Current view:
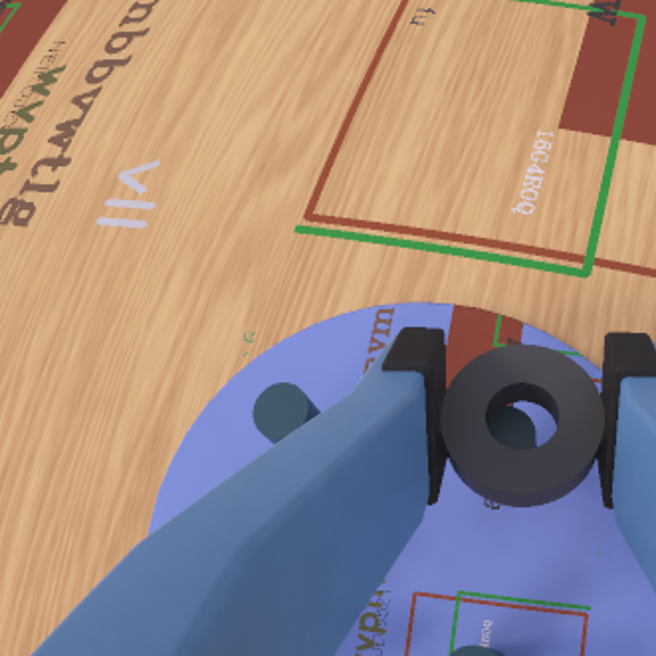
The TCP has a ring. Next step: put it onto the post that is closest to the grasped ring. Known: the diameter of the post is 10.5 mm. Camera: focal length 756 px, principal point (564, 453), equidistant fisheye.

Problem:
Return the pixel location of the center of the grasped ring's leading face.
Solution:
(522, 433)
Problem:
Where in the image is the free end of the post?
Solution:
(504, 435)
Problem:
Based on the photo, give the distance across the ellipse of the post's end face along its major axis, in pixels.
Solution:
63
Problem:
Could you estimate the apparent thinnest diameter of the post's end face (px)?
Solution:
60
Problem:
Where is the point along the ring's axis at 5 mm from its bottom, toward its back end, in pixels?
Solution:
(522, 420)
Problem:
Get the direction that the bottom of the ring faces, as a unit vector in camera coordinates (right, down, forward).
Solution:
[-0.05, 0.37, 0.93]
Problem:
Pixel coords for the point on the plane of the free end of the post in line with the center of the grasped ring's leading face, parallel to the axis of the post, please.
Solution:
(522, 435)
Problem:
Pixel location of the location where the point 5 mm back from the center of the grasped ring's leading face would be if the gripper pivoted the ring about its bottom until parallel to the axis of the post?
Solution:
(521, 424)
